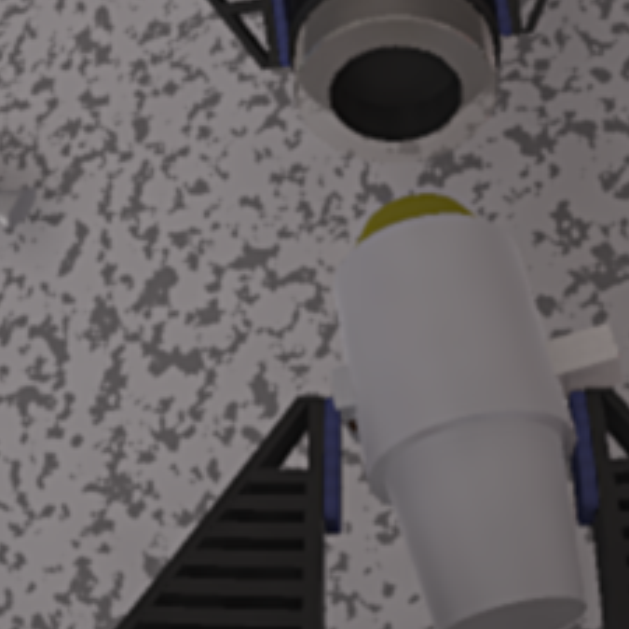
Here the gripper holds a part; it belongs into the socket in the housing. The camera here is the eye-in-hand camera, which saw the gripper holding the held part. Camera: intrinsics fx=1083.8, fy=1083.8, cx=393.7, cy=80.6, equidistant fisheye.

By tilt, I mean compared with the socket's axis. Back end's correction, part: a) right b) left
b
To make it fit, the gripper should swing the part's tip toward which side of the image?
Right
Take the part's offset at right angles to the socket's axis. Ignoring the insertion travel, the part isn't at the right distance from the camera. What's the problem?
It's too far from the camera.
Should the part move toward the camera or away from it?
toward
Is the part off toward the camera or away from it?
away
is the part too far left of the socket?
no
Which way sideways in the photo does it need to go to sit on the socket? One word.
left
